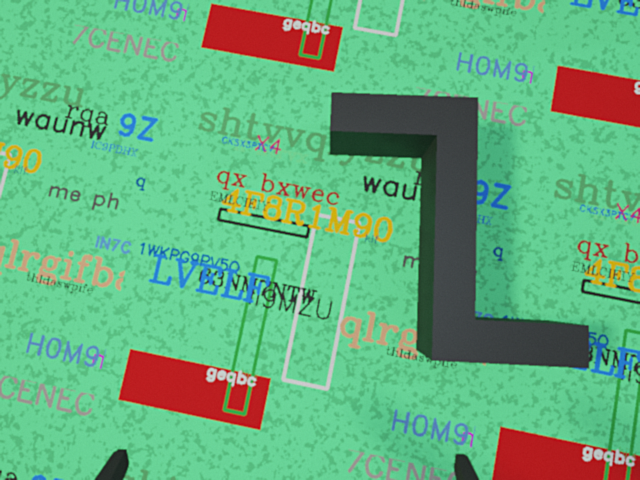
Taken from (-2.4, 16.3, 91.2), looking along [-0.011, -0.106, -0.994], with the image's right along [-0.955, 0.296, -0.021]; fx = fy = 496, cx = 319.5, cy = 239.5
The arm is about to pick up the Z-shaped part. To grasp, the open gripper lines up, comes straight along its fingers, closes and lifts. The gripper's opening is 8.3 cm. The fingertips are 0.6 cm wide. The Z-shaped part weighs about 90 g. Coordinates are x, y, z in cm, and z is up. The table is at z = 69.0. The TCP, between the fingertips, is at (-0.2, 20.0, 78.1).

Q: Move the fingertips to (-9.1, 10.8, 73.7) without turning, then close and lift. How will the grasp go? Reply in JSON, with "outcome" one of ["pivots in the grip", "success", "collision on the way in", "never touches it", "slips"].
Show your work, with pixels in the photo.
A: Open fingertips: (345, 94) and (575, 93)
Their height above the table: 4.7 cm
Way in: clear.
Between the pads: nothing. They close 1.3 cm short of it.
Answer: {"outcome": "never touches it"}

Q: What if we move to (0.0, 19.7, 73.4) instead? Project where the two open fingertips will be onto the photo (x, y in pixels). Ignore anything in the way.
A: (175, 405) and (413, 407)
